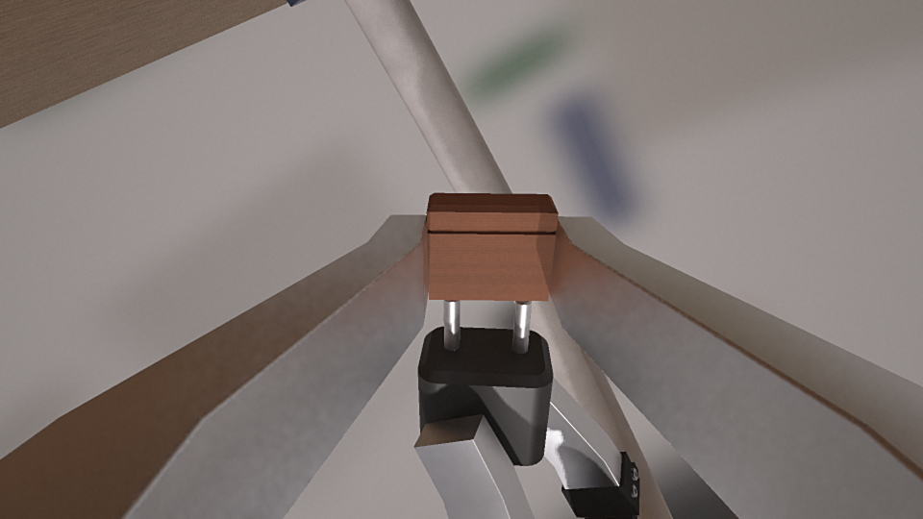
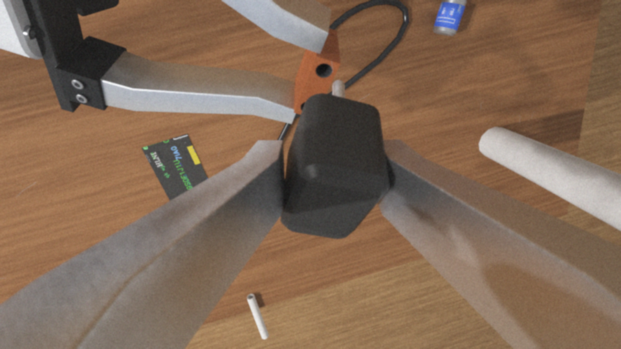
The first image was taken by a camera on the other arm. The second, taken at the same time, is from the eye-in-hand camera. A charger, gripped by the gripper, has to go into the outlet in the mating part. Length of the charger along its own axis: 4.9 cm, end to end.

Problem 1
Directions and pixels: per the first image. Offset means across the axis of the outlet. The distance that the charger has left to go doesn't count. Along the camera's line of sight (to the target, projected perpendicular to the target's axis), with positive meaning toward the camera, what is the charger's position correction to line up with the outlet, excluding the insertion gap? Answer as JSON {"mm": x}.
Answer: {"mm": 5.9}

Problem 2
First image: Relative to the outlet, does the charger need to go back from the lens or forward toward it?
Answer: Forward toward the lens, 5.9 mm.

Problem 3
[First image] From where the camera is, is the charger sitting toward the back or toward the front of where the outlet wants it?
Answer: back

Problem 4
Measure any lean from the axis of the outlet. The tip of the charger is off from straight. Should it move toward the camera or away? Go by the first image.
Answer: toward

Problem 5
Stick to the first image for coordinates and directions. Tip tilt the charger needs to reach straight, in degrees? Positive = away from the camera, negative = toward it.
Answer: -3°
